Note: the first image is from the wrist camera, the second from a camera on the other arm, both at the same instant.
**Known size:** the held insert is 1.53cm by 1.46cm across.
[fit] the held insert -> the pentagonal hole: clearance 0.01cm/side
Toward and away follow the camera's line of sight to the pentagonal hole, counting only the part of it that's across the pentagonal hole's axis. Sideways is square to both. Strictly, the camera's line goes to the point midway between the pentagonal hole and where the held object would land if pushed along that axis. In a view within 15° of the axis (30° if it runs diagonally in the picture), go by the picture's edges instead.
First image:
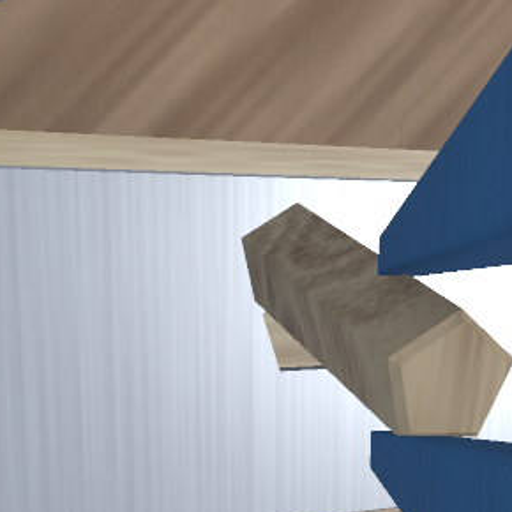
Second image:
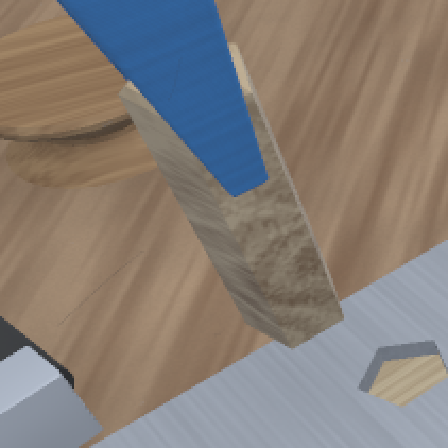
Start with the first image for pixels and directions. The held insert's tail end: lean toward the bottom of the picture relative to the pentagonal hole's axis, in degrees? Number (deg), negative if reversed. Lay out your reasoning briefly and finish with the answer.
Leading end at [288, 256]
50 mm back along its center line: [440, 374]
If it were straight, that would be at [467, 283]
The difference has a component of 95.1 px toward the bottom of the picture
At about 9.41 px/mm, that's 95.1 / 9.41 = 10.1 mm
Its tail end leans asin(10.1 / 50) = 12° that way, so its leading end points toward the top of the picture
=> 12

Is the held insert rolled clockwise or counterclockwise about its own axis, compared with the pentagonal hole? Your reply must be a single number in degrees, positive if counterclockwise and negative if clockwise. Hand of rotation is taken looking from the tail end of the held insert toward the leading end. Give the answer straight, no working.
-2

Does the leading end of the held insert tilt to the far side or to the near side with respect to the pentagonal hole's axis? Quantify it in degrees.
0°

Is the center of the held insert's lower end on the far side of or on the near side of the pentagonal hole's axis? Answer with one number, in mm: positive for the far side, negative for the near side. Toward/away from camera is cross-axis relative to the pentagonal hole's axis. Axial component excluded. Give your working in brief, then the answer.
The first image: leading end at [288, 256], pentagonal hole at [308, 328]
The second image: leading end at [298, 311], pentagonal hole at [404, 371]
Let g be the gap along the axis, d the offset away from the first image's camera, and s the offset downward in the first image
s ≈ -10.1 mm
In the first image it looks -5.5 mm out along the axis: 0.41 g + 0.91 d + 0.06 s = -5.5
In the second image it looks 15.3 mm out along the axis: 0.7 g + 0.07 d - 0.71 s = 15.3
Solving: g = 12.7 mm, d = -11.1 mm
=> -11.1
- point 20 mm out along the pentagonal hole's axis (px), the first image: [362, 344]
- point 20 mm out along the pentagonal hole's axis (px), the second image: [372, 290]
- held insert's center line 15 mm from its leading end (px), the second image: [273, 257]
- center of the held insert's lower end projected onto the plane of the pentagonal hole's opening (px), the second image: [323, 362]
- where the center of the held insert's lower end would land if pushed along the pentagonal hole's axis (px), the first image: [257, 251]
